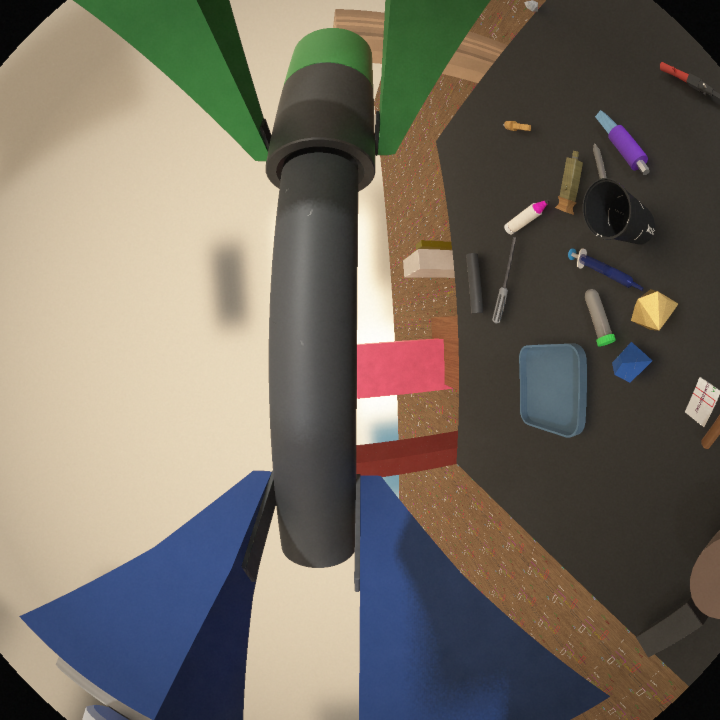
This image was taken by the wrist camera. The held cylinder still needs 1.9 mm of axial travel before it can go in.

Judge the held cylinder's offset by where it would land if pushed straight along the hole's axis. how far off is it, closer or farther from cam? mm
closer, 1.6 mm
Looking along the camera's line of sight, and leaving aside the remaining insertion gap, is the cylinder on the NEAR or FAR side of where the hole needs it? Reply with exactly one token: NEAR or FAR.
NEAR
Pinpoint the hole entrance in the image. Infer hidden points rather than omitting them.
(320, 173)
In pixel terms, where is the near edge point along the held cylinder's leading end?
(321, 152)
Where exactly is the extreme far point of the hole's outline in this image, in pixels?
(318, 192)
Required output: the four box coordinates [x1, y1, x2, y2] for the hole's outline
[282, 150, 357, 192]
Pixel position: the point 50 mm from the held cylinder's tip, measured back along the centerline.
(312, 358)
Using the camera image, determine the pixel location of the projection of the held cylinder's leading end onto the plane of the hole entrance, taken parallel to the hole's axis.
(320, 170)
